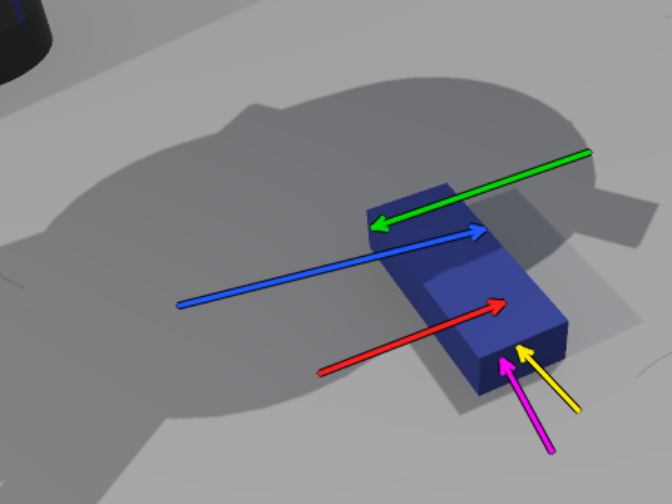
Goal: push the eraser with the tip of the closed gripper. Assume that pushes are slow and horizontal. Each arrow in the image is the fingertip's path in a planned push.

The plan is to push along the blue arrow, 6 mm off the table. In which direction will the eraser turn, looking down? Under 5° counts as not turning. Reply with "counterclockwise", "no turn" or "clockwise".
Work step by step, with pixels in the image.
The push goes from (179, 305) to (483, 229).
In the image, it goes mostly right.
The center of mass is at (461, 281).
The push's line passes above the center of mass.
Pushing right, above the center of mass, turns it clockwise.
Answer: clockwise
